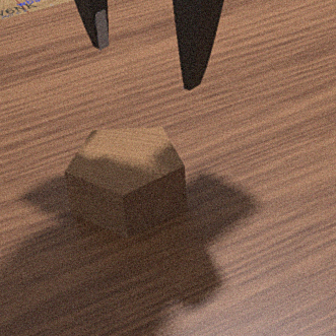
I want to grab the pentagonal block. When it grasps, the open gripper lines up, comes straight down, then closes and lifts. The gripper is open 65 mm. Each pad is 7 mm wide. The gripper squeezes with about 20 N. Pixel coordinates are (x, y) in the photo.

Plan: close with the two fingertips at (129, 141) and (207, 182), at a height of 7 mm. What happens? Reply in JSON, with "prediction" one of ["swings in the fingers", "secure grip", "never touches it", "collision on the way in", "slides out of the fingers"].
{"prediction": "slides out of the fingers"}
